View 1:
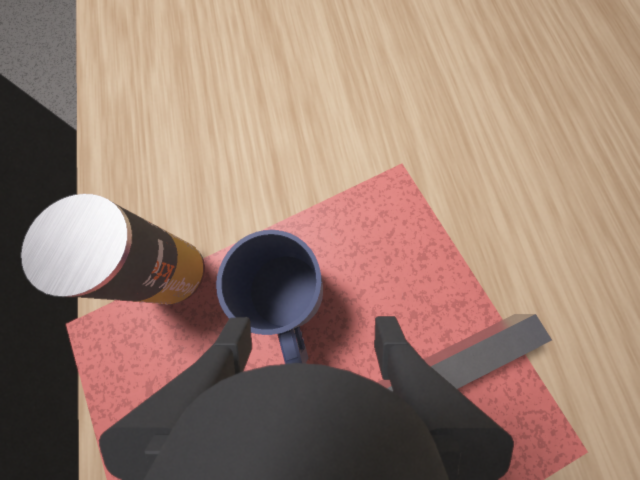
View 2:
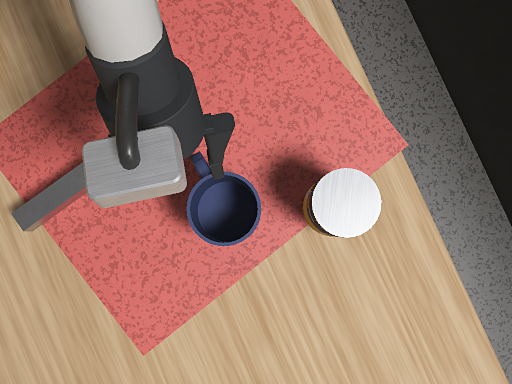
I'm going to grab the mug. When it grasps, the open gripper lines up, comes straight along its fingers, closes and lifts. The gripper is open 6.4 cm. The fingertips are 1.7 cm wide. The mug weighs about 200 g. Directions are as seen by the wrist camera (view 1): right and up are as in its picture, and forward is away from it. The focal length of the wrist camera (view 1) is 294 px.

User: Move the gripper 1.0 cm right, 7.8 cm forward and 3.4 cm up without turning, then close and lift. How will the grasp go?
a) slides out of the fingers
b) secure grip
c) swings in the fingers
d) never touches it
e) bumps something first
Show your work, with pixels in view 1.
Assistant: Open fingertips: [287, 259] and [368, 258]
Their height above the table: 7.0 cm
Way in: clear.
The fingers overlap it by 2.5 cm from their tips.
Width at the pads: 0.5 cm
Once gripped, the pads press on it about 10° from head-on.
Weight: about 200 g
Center of mass: [281, 293]
The pads can hold that.
Answer: b

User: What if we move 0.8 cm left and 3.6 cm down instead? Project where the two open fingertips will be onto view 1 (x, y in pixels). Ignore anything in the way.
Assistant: [235, 402] and [358, 402]

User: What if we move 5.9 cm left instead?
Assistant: [139, 333] and [261, 332]
